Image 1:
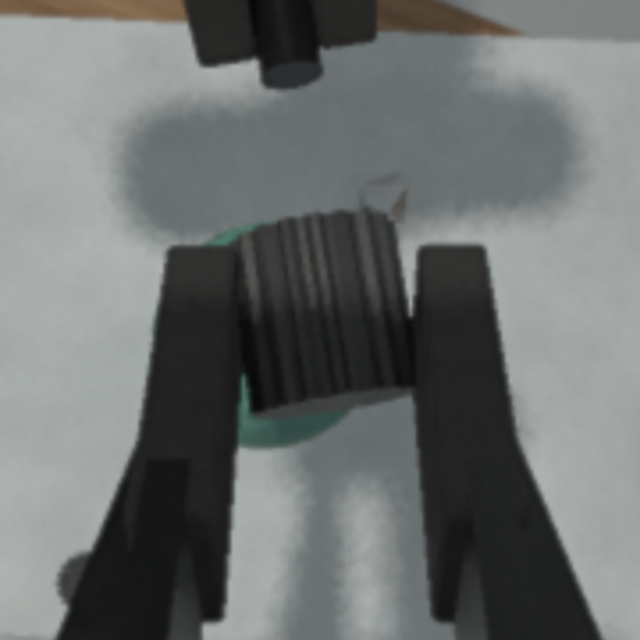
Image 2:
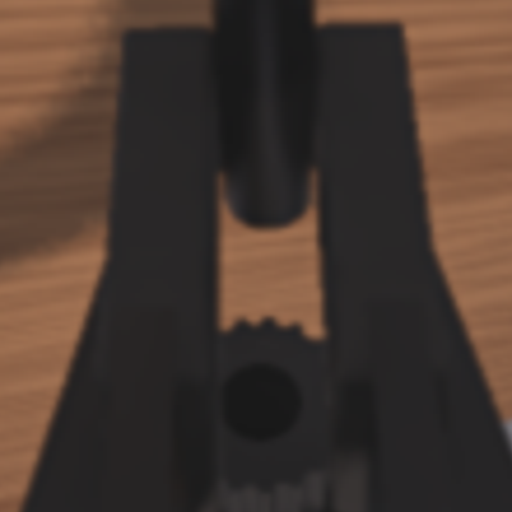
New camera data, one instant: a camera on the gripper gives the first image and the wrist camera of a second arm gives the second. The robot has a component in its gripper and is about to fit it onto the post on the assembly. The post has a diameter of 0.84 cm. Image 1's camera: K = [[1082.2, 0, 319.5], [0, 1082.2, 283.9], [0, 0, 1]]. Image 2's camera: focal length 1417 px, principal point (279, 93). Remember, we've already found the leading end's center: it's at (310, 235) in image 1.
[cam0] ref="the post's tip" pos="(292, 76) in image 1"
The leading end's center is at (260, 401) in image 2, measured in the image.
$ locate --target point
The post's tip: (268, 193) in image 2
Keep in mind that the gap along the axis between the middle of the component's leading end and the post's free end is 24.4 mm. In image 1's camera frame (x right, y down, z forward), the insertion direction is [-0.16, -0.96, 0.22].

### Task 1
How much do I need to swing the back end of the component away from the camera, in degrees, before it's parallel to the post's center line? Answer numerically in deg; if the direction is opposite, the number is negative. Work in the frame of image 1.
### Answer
-1.2
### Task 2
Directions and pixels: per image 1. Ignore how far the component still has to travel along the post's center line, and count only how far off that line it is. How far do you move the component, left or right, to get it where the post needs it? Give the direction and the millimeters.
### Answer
1 mm right
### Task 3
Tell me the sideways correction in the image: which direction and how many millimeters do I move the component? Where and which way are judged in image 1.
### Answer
Right, 1 mm
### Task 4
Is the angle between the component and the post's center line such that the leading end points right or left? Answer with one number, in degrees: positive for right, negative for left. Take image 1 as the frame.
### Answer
0.5
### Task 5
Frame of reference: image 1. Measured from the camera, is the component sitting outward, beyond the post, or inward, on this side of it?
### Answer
Inward
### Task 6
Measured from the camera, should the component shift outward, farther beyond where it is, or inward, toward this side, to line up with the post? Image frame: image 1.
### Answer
Outward
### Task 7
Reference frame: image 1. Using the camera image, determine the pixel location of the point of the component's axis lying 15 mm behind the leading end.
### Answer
(330, 362)
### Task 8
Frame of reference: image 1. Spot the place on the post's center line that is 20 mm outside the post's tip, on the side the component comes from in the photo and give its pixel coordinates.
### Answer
(317, 221)
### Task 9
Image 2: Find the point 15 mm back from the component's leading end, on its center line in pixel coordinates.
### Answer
(261, 457)
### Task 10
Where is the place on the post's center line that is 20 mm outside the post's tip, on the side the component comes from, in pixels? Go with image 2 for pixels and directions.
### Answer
(271, 298)
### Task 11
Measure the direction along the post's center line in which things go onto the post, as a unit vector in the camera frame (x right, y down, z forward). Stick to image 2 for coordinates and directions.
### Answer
[-0.01, -0.61, -0.79]
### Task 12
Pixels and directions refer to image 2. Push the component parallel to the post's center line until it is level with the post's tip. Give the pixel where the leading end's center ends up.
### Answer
(254, 283)
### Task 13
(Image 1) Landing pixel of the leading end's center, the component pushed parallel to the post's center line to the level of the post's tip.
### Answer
(278, 45)
